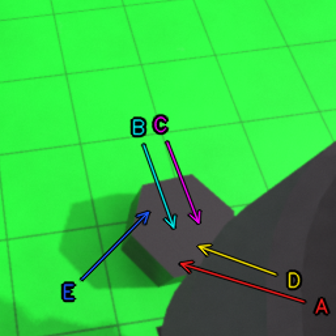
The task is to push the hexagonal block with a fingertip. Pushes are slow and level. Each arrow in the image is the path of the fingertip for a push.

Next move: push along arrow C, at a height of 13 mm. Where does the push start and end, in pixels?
From (167, 142) to (198, 222)

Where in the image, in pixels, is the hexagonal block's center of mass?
(174, 231)

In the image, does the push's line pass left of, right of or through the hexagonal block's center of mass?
Right of it

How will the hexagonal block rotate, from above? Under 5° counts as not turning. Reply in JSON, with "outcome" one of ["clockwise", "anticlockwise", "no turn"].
{"outcome": "clockwise"}
